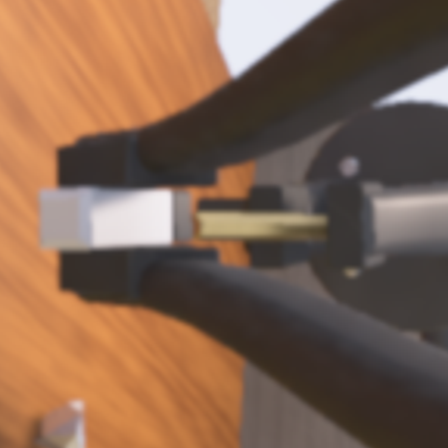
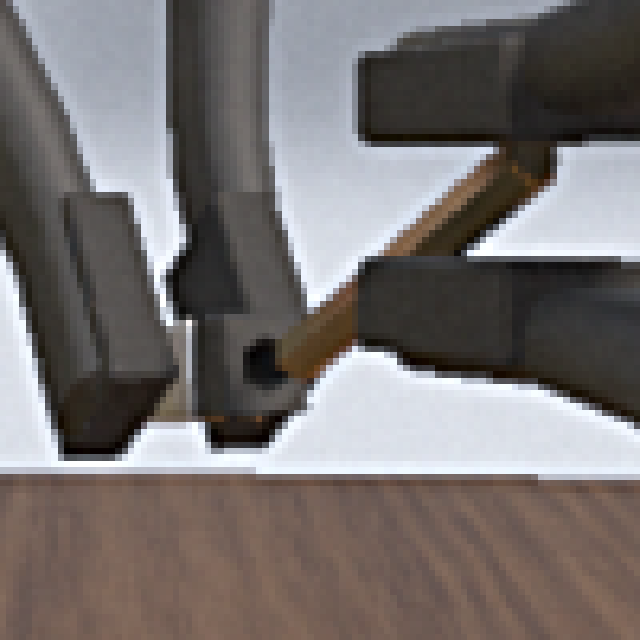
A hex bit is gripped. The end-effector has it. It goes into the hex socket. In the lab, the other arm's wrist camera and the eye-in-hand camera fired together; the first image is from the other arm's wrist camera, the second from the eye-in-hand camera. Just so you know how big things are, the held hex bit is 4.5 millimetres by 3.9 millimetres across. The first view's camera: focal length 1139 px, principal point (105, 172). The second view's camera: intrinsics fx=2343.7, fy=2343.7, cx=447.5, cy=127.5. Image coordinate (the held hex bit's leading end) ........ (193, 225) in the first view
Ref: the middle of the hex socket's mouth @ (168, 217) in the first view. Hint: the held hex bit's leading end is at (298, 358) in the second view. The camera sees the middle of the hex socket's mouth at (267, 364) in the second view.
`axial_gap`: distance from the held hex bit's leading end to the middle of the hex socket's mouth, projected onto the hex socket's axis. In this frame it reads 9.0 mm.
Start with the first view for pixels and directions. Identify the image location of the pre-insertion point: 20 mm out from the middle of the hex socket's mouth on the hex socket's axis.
(220, 216)
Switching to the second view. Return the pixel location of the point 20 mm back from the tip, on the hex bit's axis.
(404, 268)
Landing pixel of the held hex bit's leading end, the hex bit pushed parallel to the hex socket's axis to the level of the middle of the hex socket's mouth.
(250, 364)
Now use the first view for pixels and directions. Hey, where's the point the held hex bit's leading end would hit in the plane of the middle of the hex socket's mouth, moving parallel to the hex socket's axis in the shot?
(168, 226)
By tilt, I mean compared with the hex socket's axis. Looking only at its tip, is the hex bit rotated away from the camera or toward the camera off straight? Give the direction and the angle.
Away from the camera, 17°
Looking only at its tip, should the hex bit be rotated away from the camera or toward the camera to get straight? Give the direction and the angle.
Toward the camera, 17°
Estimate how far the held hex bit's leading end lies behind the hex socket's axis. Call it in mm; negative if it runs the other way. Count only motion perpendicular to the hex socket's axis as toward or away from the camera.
0
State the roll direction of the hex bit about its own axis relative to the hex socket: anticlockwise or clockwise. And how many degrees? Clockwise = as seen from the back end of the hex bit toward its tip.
Unclear from this view: somewhere between 26 degrees clockwise and 3 degrees anticlockwise. I'd look again from closer, or from another side.
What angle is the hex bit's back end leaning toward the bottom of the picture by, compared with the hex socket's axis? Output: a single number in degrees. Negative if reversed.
2
